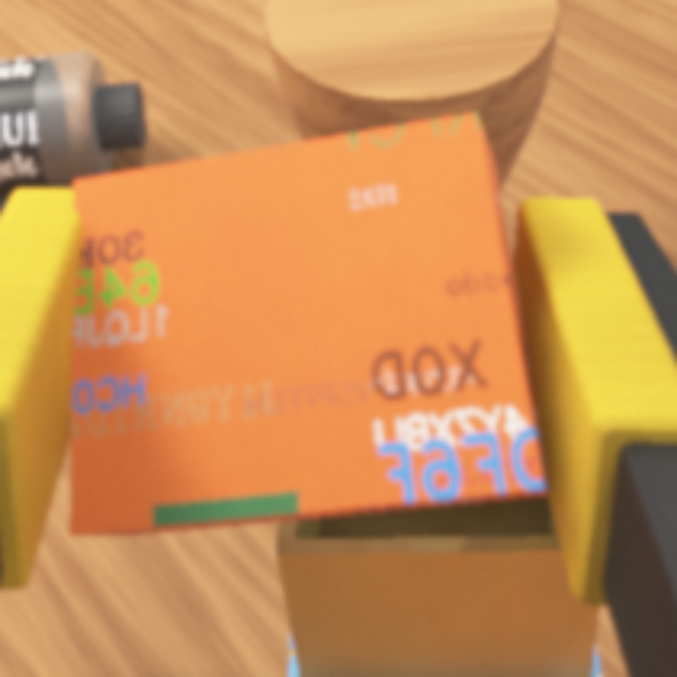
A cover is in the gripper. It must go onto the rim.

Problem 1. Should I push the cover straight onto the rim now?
Not yet. Tilt the cover's upper end 10° to the right and 29° further from the camera, pivoting on its bottom. Move the cover 0.92 cm to the right. Then slide it straight on.
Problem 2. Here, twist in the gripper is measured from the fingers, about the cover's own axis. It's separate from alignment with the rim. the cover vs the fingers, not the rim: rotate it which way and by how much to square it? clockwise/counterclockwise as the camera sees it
clockwise, 6°
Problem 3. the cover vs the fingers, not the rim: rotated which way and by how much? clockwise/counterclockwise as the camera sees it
counterclockwise, 6°
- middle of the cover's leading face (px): [322, 342]
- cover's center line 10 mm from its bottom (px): [293, 324]
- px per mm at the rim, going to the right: 10.3
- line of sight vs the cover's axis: 16°
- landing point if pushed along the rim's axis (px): [335, 451]
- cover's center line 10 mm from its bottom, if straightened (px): [312, 266]
